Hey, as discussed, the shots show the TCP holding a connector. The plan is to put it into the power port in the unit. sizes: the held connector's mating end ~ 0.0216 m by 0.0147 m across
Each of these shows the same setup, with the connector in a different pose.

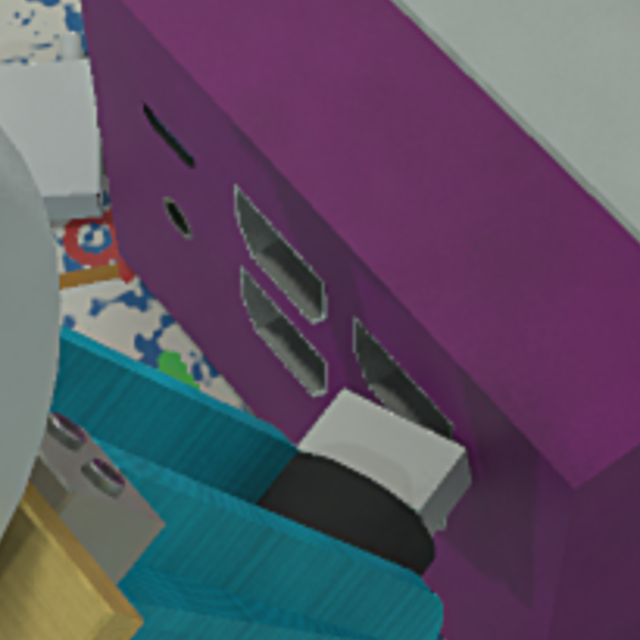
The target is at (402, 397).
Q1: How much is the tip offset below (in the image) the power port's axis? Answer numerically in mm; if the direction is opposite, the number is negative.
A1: 6.6
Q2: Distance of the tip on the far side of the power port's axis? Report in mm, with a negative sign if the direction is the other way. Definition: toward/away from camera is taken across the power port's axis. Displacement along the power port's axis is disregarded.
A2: -1.0
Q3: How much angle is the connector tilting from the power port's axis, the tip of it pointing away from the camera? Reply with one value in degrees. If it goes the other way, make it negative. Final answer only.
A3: 6.8
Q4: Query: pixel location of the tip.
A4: (410, 444)
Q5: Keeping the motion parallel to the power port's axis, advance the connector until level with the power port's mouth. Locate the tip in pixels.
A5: (428, 432)

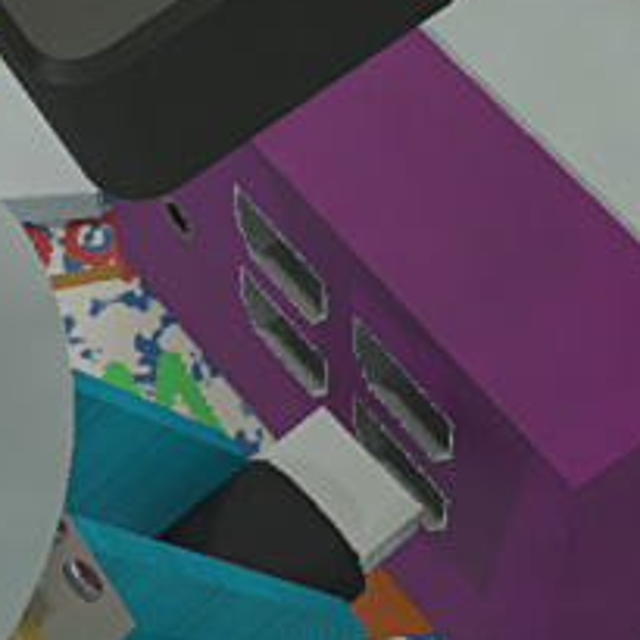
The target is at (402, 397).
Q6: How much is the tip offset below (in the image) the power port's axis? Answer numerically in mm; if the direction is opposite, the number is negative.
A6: 6.9
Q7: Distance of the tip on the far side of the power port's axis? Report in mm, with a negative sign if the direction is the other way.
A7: 5.5
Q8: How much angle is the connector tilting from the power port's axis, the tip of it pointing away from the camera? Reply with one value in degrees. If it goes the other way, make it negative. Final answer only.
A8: 2.1
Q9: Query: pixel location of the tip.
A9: (369, 475)
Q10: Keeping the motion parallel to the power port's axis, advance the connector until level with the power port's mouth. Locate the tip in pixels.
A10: (418, 441)

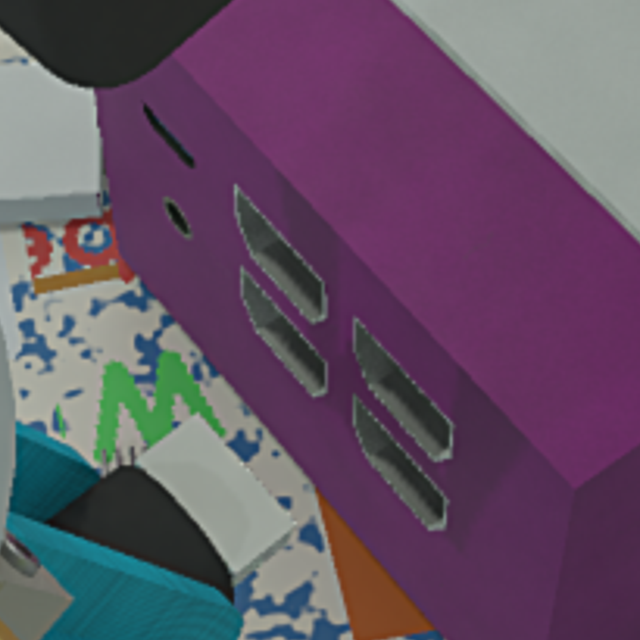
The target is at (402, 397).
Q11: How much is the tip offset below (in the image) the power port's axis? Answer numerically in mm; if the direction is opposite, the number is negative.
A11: -2.5
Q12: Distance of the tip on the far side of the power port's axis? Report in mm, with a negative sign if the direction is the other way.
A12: -4.0
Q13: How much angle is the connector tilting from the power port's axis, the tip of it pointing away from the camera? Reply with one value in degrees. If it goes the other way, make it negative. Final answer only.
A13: 7.4
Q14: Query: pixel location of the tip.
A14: (239, 485)
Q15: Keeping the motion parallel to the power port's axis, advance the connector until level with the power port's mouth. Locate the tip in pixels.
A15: (399, 378)
